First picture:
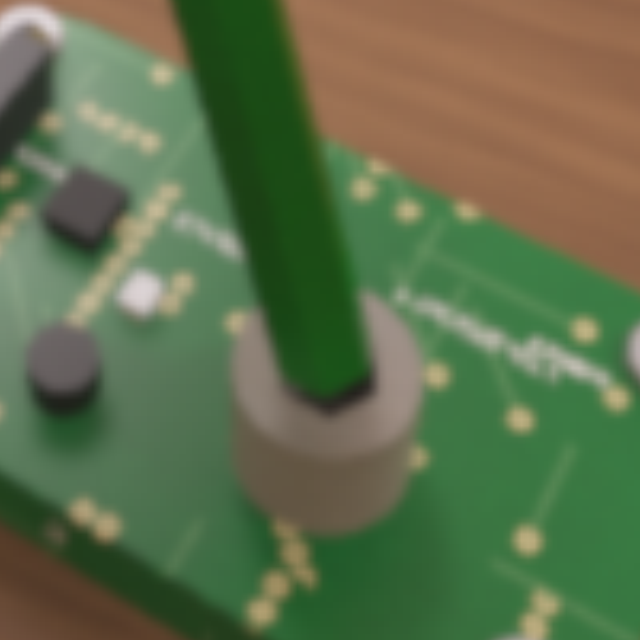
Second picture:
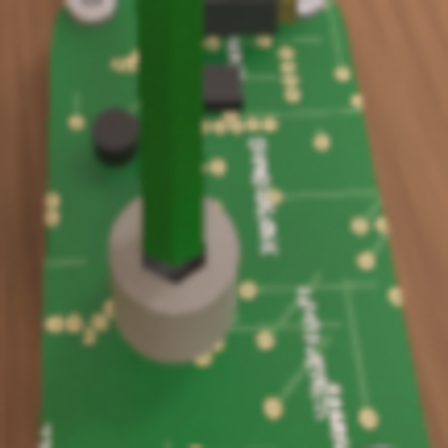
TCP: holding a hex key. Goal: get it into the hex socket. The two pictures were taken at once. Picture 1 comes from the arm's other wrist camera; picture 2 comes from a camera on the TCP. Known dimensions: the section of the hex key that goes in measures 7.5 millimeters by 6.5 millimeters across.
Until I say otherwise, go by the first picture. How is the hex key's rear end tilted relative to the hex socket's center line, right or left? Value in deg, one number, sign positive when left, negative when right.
14

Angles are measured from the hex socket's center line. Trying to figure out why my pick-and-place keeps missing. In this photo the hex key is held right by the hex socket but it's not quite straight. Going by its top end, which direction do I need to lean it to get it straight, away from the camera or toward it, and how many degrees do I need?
Toward the camera, 6°

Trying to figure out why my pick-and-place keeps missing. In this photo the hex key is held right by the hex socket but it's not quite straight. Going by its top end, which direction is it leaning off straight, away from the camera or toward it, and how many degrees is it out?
Away from the camera, 6°

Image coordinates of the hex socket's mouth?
(327, 366)

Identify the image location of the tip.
(326, 357)

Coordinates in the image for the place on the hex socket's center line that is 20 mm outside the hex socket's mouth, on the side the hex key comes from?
(343, 190)

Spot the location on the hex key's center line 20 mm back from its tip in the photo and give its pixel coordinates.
(269, 151)

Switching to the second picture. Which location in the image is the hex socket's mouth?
(173, 248)

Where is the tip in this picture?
(173, 241)

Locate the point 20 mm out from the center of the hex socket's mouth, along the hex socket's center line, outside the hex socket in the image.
(174, 133)

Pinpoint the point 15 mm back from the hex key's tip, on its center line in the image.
(171, 124)

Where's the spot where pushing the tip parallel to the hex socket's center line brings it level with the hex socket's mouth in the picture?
(173, 247)

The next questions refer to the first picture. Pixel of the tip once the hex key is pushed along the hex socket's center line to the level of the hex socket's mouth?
(325, 366)
